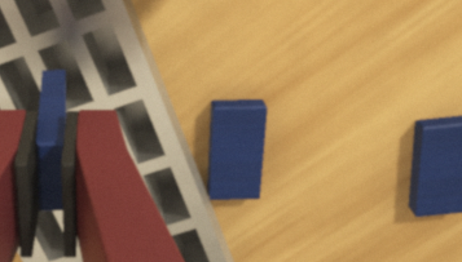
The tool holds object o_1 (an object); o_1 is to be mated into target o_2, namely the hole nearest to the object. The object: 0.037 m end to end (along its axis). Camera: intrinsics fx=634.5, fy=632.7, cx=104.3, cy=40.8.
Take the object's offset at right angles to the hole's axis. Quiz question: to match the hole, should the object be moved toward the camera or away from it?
Toward it
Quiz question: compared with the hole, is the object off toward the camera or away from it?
Away from it
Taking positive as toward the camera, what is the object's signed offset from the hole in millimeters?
-1.3 mm
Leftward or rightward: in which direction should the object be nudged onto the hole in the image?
Rightward
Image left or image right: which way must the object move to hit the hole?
Image right
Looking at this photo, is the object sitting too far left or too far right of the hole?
It's sitting too far left.
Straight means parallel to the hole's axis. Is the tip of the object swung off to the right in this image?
No.
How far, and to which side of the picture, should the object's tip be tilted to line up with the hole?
3.2° to the right
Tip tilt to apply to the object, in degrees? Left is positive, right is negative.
-3.2°
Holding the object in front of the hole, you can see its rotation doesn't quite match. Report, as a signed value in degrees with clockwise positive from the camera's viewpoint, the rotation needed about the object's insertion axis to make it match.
-21.2 degrees
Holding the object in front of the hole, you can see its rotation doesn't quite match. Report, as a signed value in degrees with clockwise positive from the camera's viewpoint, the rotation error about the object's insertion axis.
+21.2 degrees
